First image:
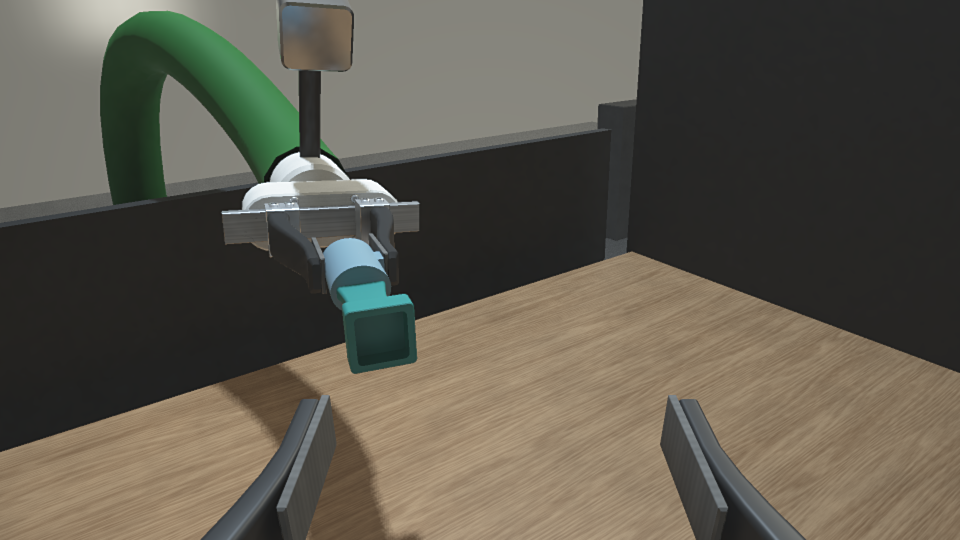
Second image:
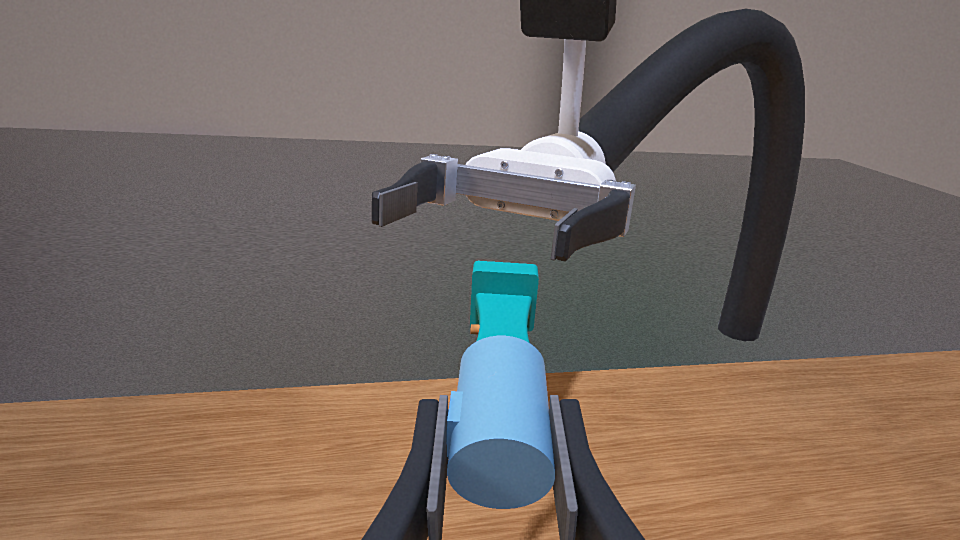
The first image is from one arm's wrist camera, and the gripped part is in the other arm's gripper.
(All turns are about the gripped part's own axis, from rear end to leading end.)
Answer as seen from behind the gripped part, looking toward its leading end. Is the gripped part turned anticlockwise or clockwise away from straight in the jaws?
clockwise
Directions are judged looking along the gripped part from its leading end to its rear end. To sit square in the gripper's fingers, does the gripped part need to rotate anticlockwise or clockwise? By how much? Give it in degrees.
3.1 degrees clockwise
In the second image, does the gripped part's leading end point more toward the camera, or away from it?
away
